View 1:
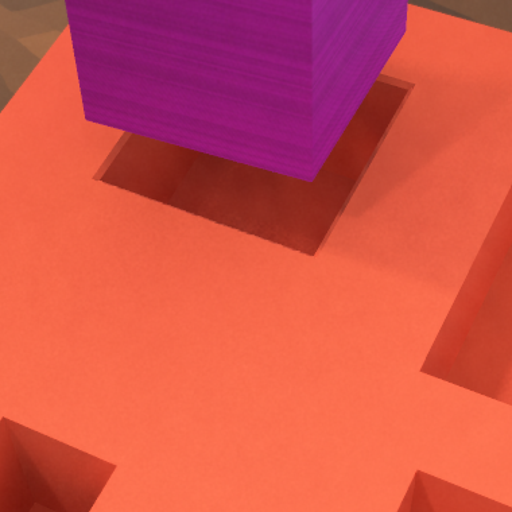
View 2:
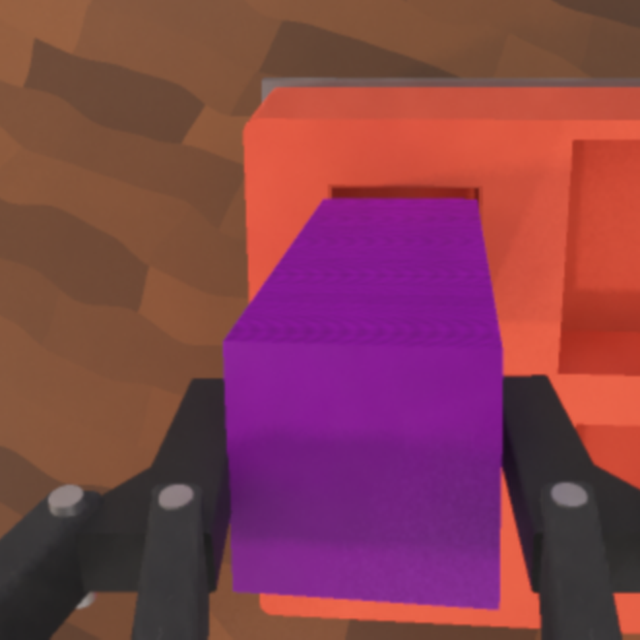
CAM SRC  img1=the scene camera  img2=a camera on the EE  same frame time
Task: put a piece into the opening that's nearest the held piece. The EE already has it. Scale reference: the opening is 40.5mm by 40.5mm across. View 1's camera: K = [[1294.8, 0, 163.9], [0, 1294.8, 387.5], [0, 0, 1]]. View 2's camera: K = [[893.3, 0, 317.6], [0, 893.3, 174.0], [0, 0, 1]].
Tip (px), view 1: [248, 75]
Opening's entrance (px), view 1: [255, 131]
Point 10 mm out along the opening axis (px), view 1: [253, 89]
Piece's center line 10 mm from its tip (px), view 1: [245, 24]
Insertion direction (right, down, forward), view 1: [0.09, 0.53, 0.85]
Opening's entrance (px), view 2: [403, 258]
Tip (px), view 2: [399, 272]
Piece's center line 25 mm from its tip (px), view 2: [394, 301]
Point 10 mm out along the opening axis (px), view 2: [404, 271]
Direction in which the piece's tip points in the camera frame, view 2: [0.14, -0.16, 0.98]
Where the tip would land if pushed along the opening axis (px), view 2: [399, 256]
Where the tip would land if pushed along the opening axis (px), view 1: [250, 127]

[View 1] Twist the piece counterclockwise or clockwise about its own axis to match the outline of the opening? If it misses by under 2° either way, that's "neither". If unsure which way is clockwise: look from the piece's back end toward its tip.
neither

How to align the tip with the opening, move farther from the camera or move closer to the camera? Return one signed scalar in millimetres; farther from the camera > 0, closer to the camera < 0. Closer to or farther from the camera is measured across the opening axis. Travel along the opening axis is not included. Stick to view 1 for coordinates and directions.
-1

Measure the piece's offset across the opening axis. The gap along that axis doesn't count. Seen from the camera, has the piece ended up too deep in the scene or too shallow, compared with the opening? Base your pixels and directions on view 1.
Too deep

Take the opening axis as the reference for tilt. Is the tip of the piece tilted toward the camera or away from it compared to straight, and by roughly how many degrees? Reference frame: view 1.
Toward the camera, 7°

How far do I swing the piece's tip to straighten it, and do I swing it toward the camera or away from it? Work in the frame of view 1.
7°, away from the camera

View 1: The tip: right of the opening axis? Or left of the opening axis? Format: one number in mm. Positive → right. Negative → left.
-1
